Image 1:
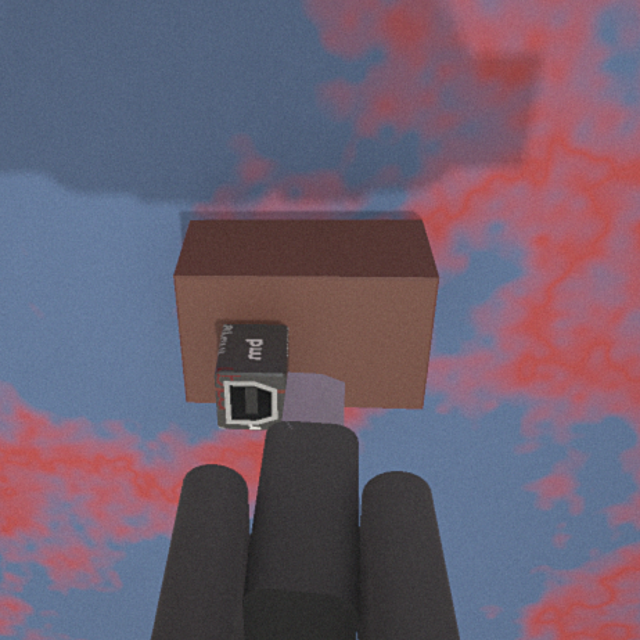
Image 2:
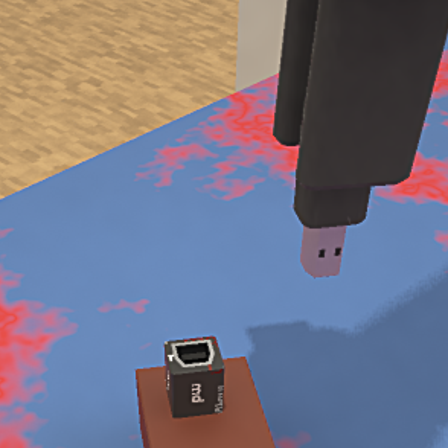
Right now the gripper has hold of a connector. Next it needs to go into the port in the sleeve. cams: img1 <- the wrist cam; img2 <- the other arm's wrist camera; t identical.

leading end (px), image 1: (316, 396)
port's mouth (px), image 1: (251, 403)
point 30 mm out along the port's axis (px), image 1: (237, 535)
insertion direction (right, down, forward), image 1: [0.11, -0.53, 0.84]
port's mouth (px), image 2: (193, 353)
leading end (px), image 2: (321, 268)
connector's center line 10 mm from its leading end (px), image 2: (327, 224)
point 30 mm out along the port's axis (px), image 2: (193, 247)
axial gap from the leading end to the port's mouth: 28.8 mm
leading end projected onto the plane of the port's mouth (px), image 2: (305, 370)
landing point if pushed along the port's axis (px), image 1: (314, 281)
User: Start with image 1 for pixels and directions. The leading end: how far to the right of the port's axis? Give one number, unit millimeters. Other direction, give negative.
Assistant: 9.9
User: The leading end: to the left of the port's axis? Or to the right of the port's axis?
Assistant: right
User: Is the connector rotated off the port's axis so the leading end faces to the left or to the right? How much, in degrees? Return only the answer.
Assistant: 3° right
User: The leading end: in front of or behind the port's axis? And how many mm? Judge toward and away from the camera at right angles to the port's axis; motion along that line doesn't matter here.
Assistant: 27.4 mm in front
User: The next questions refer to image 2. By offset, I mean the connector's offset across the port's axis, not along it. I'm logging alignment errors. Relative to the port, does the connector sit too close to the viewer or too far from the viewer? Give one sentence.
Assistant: It sits too close to the viewer.
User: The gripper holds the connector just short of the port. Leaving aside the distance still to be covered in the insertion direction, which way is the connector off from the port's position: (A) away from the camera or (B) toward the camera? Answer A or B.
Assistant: B
